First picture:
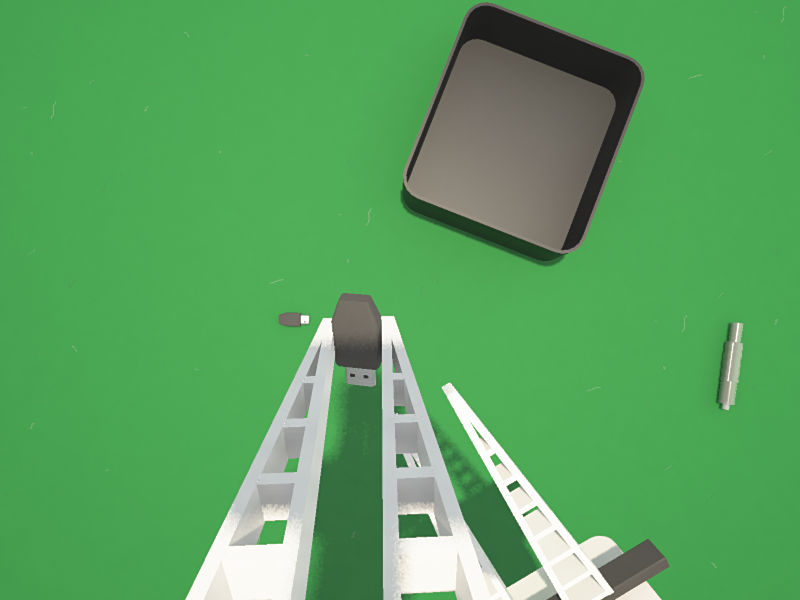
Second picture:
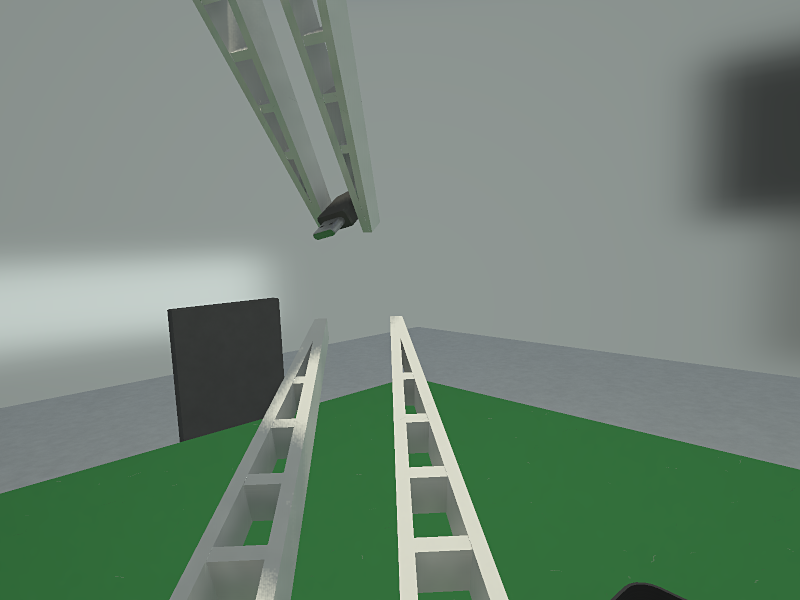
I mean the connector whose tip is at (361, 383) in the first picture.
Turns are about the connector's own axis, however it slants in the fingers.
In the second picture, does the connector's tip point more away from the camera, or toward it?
toward
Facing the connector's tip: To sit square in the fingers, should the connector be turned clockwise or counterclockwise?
clockwise
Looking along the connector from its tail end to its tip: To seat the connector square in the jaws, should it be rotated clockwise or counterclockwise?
counterclockwise
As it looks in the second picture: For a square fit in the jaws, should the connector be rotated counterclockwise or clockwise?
clockwise
